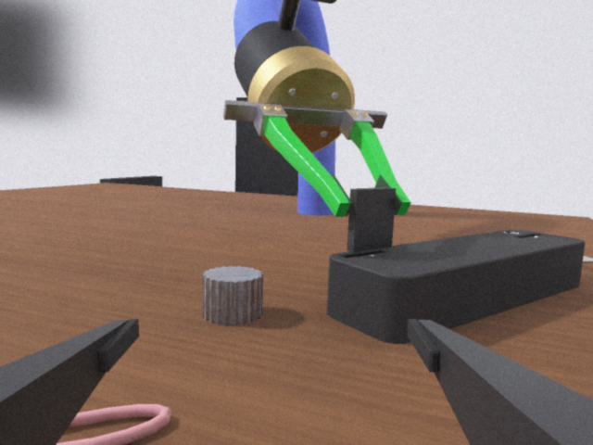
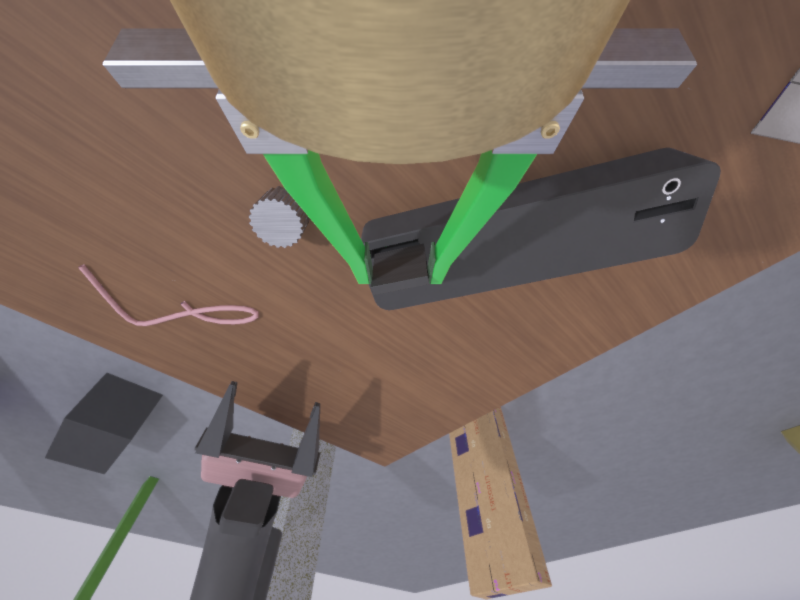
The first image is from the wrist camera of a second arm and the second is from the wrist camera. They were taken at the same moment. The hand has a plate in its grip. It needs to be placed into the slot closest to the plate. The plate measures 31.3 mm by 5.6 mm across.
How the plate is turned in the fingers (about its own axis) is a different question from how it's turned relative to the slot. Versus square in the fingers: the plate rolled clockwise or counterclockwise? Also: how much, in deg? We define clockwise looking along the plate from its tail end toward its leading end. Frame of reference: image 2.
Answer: 14° counterclockwise

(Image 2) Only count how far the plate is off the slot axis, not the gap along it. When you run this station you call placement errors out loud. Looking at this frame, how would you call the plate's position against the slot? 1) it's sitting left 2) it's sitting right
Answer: 2

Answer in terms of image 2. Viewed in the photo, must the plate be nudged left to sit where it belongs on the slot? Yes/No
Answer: Yes

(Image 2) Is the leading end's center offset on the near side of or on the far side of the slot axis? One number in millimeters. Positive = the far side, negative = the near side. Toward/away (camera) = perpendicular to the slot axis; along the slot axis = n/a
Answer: 0

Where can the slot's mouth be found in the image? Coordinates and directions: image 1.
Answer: (363, 253)

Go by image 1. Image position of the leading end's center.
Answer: (369, 248)

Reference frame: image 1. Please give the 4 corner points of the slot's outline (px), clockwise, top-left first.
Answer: (339, 255), (379, 249), (386, 251), (346, 257)

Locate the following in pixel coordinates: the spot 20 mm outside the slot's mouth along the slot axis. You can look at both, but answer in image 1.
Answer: (365, 219)

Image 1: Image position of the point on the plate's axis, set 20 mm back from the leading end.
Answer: (372, 215)

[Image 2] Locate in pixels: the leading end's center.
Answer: (400, 252)

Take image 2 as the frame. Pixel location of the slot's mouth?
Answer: (394, 249)

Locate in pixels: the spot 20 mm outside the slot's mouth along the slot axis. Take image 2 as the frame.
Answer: (393, 266)

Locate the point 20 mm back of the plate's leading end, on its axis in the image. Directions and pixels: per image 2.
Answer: (399, 270)

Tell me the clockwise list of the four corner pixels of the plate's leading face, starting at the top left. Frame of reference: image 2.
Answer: (374, 253), (423, 243), (425, 250), (377, 261)

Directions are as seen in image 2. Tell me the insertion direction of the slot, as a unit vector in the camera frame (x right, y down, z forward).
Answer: [0.00, -0.61, 0.79]

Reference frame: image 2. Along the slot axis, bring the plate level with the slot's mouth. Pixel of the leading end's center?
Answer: (400, 250)

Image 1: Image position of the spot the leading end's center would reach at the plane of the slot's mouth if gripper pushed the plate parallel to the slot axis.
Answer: (369, 253)

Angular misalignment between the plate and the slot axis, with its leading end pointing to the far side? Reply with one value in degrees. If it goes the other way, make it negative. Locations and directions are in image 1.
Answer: 1
